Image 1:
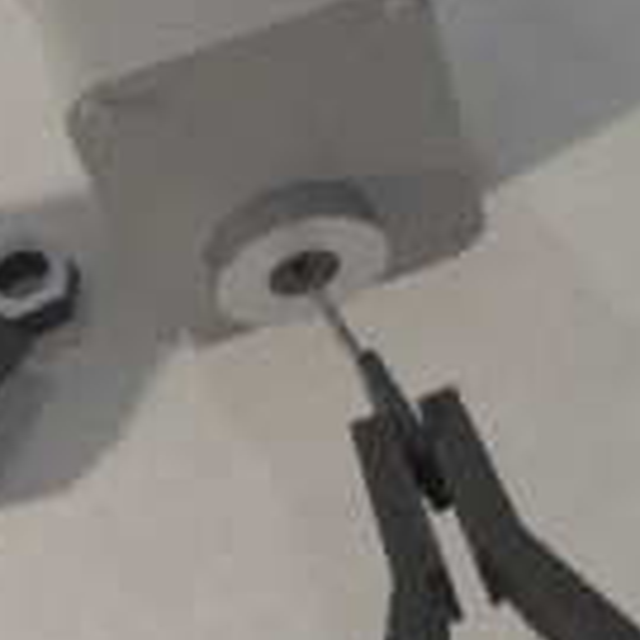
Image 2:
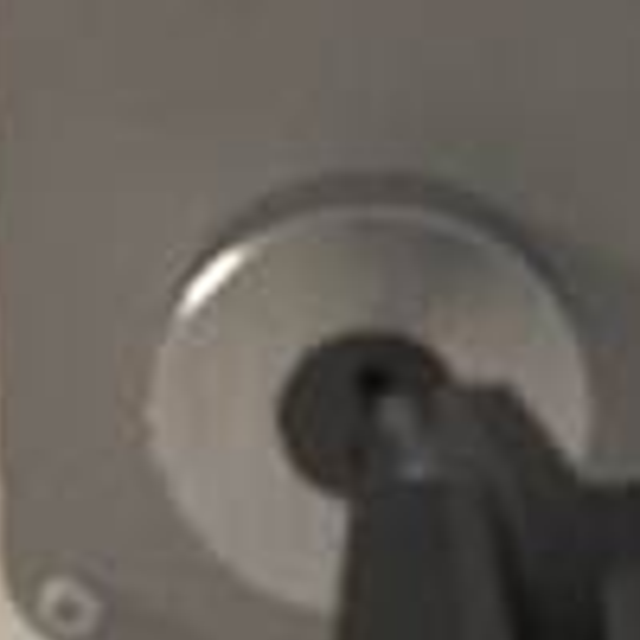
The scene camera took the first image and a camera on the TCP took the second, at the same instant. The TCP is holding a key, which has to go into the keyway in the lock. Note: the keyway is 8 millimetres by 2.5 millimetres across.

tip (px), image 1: (303, 272)
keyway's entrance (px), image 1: (304, 273)
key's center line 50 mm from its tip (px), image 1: (422, 460)
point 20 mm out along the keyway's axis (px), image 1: (336, 360)
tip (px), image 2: (371, 409)
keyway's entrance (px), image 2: (371, 418)
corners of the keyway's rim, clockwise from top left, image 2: (353, 365), (389, 365), (388, 470), (353, 470)
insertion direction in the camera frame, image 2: [0.00, -0.22, 0.98]
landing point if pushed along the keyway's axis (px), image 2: (371, 406)
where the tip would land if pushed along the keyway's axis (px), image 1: (302, 270)

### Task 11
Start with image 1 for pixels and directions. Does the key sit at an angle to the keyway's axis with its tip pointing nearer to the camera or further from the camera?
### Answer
further

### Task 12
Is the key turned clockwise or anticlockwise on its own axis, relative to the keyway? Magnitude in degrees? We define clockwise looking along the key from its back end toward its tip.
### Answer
0°

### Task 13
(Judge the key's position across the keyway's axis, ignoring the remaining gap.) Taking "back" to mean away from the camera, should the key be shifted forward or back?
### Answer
back

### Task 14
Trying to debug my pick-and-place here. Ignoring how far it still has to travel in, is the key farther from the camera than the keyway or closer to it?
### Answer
Closer

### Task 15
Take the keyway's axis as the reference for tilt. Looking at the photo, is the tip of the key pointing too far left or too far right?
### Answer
It's pointing too far left.

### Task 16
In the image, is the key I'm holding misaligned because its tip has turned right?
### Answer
No

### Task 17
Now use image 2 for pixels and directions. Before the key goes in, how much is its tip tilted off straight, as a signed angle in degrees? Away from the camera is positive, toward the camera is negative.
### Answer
+6°

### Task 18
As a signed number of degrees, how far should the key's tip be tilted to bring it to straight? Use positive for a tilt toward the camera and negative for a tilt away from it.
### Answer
+6°
